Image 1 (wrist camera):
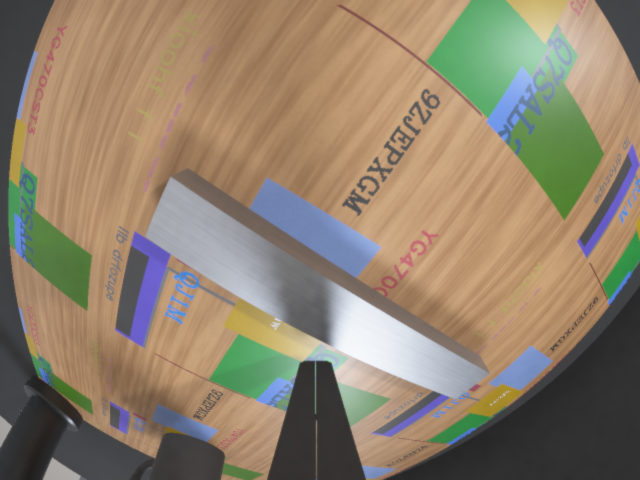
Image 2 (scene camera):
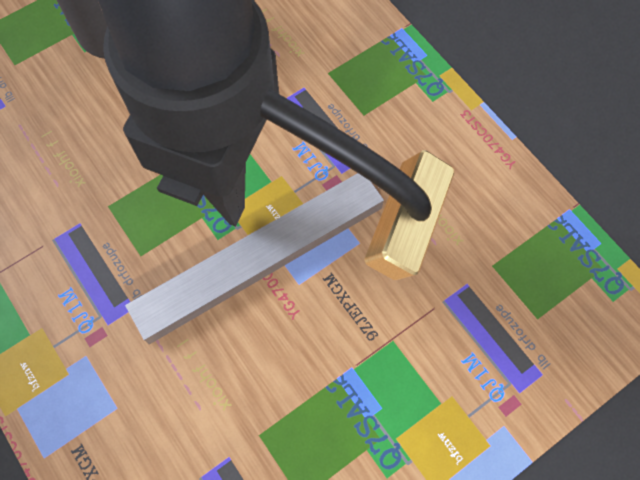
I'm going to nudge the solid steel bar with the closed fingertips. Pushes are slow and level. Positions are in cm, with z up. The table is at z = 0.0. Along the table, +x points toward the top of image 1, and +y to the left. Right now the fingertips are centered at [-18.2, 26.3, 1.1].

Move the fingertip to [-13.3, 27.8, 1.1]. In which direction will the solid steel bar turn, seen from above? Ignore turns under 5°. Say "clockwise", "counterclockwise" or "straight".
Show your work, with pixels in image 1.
The push goes from [315, 363] to [277, 283].
In image 1, it goes mostly up.
The center of mass is at [358, 321]. Projected to the push's height, it's at [359, 325].
The push's line passes left of the center of mass.
Pushing up, left of the center of mass, turns it clockwise.
Answer: clockwise
